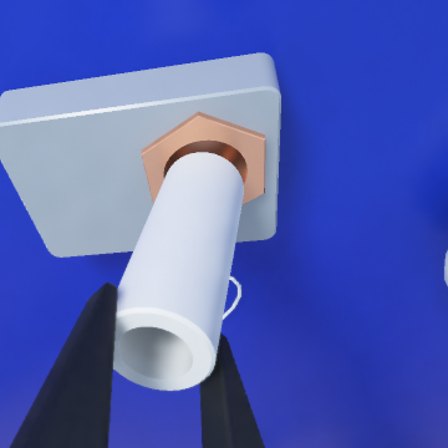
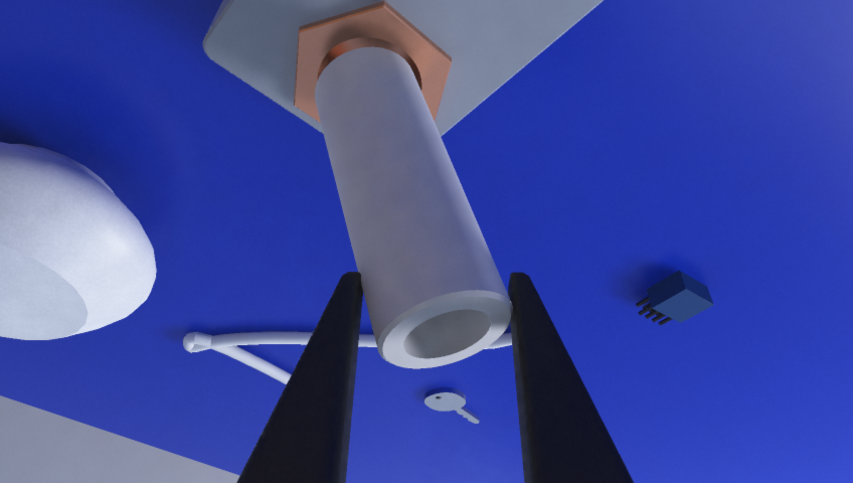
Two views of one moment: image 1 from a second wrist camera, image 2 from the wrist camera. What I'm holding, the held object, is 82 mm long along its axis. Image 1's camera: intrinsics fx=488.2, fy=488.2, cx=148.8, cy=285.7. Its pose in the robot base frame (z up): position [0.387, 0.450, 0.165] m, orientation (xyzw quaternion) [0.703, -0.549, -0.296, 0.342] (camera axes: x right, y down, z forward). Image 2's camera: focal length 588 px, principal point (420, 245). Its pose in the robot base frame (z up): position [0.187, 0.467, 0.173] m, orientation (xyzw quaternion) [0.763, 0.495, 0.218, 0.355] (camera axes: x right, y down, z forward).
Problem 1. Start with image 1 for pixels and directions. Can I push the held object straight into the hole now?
No. Swing the held object's rear end 9° right and 14° to the far side, pivoting on its tip. Move the held object 0.0009 m right and 0.0017 m to the near side. Then push it straight in.

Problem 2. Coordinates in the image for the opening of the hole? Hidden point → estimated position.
(205, 174)

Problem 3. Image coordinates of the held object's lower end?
(203, 189)

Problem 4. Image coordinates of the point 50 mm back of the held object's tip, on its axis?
(178, 274)

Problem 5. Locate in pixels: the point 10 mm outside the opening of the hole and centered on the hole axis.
(205, 193)

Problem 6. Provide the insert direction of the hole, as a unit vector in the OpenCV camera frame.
[0.04, -0.81, 0.59]

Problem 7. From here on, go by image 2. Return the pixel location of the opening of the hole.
(369, 85)

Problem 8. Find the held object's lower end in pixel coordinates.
(365, 92)

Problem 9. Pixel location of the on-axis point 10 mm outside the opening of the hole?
(367, 105)

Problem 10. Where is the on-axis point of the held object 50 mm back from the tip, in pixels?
(409, 221)

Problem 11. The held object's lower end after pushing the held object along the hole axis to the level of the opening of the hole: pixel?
(367, 80)

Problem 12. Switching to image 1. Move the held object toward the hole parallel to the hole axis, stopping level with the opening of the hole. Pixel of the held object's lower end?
(203, 178)
